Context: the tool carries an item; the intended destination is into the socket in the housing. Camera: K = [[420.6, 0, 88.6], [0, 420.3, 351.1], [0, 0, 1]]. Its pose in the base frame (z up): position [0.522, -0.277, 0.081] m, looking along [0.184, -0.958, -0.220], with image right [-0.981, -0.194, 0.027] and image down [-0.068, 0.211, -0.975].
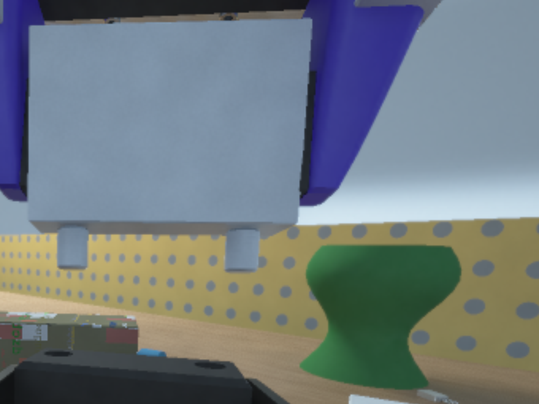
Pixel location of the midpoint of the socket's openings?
(131, 359)
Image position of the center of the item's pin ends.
(155, 270)
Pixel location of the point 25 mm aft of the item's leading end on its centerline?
(158, 174)
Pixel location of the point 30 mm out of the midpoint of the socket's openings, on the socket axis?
(138, 255)
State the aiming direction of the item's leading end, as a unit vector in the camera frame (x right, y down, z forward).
[-0.02, 0.99, 0.10]
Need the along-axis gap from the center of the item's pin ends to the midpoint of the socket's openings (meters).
0.0260
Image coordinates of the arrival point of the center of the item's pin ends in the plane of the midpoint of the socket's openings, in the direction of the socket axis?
(148, 364)
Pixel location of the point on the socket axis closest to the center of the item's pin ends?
(137, 270)
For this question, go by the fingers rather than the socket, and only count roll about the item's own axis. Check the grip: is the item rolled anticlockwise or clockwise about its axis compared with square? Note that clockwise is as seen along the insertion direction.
anticlockwise
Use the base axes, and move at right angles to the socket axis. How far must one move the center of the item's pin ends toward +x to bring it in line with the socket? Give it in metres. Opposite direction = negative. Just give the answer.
0.0053
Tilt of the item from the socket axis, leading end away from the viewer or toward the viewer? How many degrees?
5° toward
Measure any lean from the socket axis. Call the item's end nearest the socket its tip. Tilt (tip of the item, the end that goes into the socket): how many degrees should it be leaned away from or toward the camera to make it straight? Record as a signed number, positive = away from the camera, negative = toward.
5°
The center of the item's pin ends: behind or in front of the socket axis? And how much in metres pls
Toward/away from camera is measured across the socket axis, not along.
Hard to tell from this view: somewhere between 0.0090 m in front and 0.0010 m behind. A closer look or another angle would help.
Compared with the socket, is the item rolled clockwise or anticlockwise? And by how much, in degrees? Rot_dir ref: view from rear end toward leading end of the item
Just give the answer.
7° anticlockwise
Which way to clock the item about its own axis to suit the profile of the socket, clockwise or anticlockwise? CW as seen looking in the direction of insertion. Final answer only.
clockwise
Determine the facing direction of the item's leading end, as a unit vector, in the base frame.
[-0.03, 0.12, -0.99]
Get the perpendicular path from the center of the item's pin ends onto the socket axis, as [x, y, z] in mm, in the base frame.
[5.3, -5.6, -0.2]
